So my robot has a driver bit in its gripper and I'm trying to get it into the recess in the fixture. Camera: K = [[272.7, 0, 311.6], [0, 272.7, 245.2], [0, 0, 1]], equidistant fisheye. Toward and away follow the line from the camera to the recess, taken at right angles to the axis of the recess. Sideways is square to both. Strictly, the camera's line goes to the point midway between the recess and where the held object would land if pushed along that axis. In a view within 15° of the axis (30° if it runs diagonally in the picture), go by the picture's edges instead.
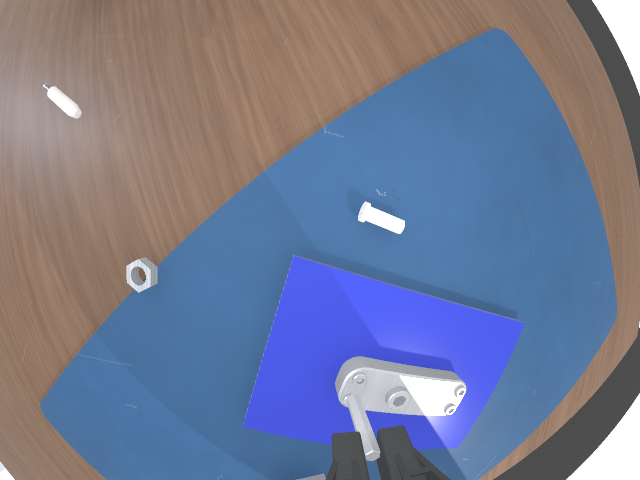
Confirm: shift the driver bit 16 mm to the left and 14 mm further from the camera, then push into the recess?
Not yet. That move goes the wrong way. Roll the driver bit 21° clockwise, as seen from its tail end. Move the driver bit 16 mm to the right and 14 mm further from the camera. Then push it straight in.
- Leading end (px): (352, 398)
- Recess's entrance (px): (399, 401)
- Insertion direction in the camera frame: [-0.06, -0.09, 0.99]
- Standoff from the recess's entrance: 1 mm
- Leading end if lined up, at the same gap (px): (400, 402)
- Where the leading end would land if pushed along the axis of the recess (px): (352, 396)
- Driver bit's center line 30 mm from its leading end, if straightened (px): (371, 452)
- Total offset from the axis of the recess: 21 mm
